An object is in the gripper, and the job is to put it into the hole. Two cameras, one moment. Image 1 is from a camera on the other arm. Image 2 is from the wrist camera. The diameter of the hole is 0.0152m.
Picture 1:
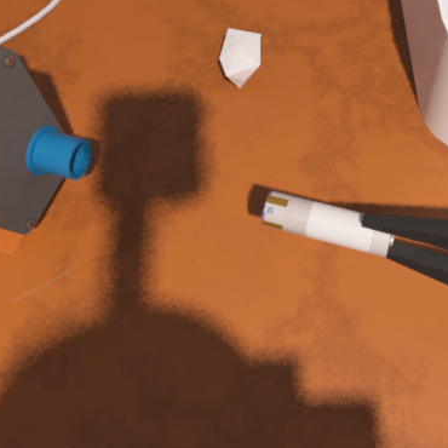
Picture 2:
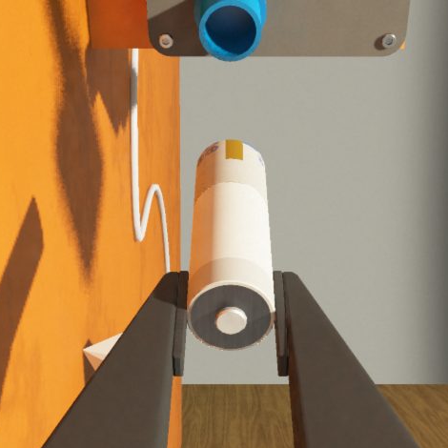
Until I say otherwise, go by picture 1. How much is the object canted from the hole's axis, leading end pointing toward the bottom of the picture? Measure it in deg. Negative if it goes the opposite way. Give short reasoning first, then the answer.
Leading end at (266, 207)
50 mm back along its center line: (390, 239)
If it were straight, that would be at (390, 239)
The difference has a component of 0.1 px toward the bottom of the picture
At about 2.63 px/mm, that's 0.1 / 2.63 = 0.0 mm
Its rear end leans asin(0.0 / 50) = 0° that way
Answer: 0
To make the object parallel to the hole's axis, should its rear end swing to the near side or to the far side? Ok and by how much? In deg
0°
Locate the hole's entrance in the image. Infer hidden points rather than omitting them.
(80, 159)
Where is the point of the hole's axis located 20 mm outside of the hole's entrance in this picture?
(121, 170)
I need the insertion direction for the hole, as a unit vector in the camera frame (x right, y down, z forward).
[-0.96, -0.21, 0.21]
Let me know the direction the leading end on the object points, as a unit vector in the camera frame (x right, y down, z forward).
[-0.96, -0.21, 0.21]
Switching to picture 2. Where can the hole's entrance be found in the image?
(230, 31)
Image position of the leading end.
(230, 169)
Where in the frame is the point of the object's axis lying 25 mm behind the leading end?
(230, 234)
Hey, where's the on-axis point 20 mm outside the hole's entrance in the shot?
(230, 56)
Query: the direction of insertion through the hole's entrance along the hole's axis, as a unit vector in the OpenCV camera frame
[0.00, -0.57, 0.82]
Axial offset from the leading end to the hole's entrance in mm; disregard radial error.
85.1 mm
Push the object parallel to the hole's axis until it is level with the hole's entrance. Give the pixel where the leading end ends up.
(230, 30)
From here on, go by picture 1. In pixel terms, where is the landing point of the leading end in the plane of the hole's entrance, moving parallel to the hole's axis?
(80, 160)
